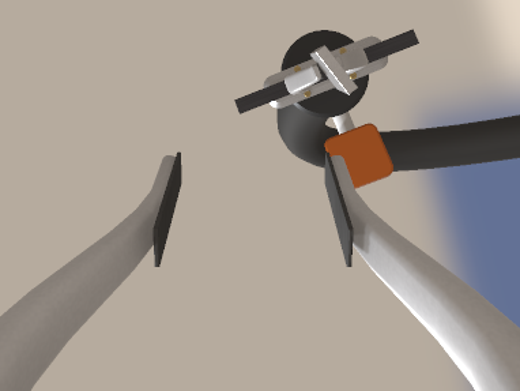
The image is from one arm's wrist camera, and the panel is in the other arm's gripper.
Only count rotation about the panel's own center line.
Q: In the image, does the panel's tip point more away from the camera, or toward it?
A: toward

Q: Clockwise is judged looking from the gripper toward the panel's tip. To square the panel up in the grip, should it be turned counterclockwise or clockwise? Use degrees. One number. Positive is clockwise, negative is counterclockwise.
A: -15.9

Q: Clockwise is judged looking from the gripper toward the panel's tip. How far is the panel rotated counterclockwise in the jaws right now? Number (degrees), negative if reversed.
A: -15.9
